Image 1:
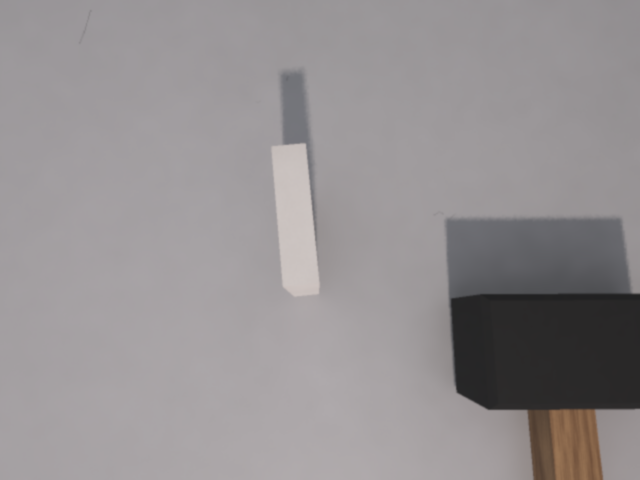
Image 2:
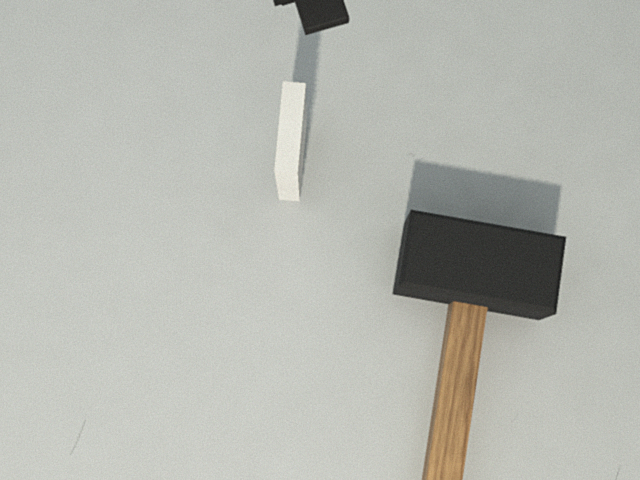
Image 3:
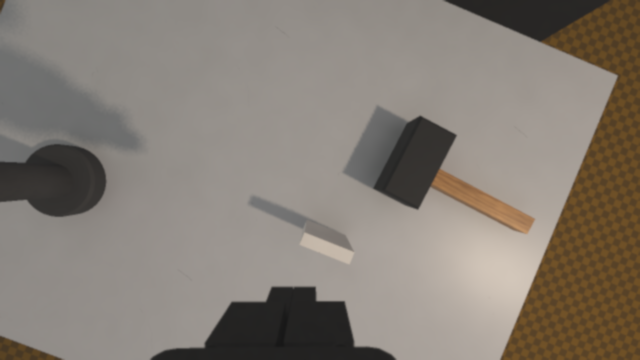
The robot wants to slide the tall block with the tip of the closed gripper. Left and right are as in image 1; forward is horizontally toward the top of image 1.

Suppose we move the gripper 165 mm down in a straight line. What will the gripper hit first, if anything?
The tall block
